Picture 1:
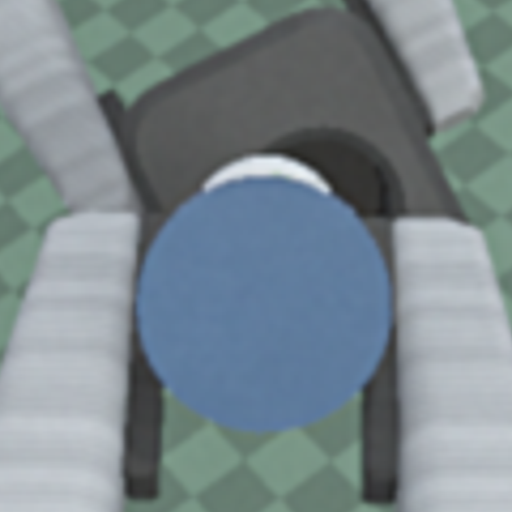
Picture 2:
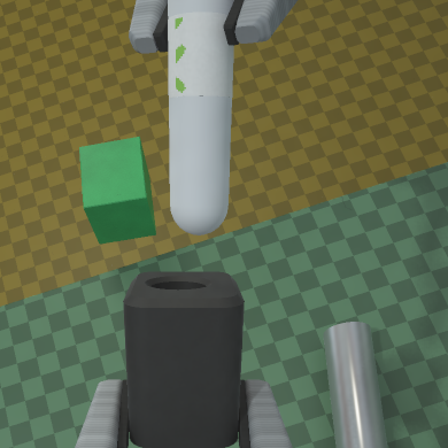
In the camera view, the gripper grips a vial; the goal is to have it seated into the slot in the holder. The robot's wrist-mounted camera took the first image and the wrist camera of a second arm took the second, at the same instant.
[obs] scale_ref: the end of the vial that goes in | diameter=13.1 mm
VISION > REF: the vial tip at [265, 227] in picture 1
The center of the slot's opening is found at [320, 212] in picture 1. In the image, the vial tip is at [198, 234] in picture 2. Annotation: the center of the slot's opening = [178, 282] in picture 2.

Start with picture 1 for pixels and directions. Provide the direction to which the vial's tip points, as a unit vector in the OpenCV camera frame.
[0.01, -0.15, 0.99]

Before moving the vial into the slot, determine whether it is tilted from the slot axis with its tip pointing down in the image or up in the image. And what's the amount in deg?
0 deg

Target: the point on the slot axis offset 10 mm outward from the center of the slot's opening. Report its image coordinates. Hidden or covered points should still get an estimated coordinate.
[323, 222]

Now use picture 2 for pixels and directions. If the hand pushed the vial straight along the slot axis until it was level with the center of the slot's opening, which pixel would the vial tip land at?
[198, 284]

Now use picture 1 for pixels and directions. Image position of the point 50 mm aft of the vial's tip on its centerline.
[264, 297]

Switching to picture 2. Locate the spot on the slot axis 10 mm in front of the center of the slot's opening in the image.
[178, 239]

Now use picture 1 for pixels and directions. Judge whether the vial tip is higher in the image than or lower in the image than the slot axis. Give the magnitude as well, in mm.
0 mm

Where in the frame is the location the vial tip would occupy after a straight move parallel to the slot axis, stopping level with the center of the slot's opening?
[266, 216]

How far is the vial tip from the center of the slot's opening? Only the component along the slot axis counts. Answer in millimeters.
11 mm
